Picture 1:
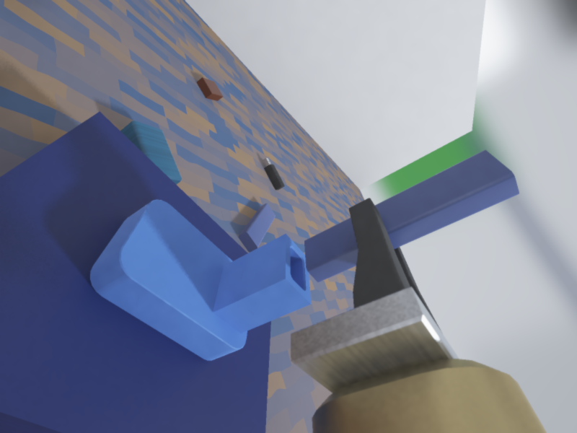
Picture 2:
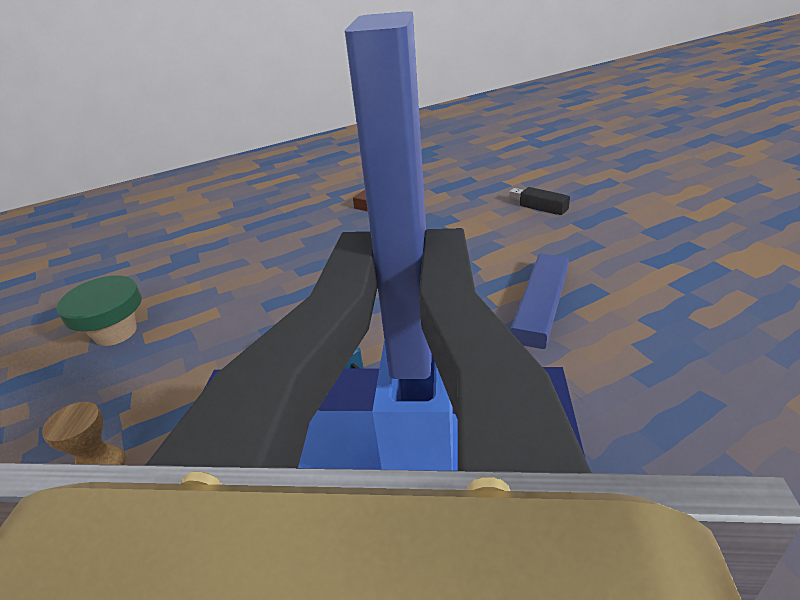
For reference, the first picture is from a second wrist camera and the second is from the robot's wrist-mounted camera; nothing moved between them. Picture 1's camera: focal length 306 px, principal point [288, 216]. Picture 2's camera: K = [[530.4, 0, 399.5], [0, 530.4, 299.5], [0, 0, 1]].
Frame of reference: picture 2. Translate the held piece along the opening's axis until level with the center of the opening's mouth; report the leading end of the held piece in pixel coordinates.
[413, 373]
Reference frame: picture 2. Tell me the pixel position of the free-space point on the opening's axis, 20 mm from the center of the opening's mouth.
[408, 319]
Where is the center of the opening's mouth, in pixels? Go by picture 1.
[297, 267]
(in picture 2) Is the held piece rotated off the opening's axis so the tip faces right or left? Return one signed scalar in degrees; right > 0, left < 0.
0
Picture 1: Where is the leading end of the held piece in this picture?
[311, 260]
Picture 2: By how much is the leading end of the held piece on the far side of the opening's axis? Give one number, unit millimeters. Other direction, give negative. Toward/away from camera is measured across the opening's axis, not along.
0
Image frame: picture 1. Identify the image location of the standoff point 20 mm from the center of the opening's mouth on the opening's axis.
[334, 250]
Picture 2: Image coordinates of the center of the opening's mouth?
[413, 373]
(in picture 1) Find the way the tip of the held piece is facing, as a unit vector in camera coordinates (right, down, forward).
[-0.83, 0.45, 0.34]
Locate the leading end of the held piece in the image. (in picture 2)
[411, 353]
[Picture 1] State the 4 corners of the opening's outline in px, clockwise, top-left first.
[290, 245], [303, 258], [305, 290], [291, 276]
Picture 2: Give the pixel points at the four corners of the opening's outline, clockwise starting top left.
[396, 350], [434, 349], [432, 399], [390, 399]
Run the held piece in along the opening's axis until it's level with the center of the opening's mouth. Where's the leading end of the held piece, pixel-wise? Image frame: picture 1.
[297, 267]
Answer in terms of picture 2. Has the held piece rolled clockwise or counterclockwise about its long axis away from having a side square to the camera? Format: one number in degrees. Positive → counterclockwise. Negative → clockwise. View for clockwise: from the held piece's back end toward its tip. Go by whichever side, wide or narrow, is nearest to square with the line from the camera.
-7
